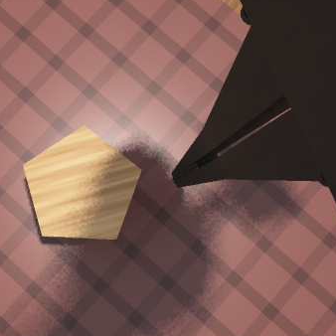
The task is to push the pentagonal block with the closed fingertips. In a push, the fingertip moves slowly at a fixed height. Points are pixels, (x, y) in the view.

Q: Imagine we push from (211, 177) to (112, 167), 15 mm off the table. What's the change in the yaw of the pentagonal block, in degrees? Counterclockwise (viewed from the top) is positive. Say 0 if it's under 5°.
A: 14
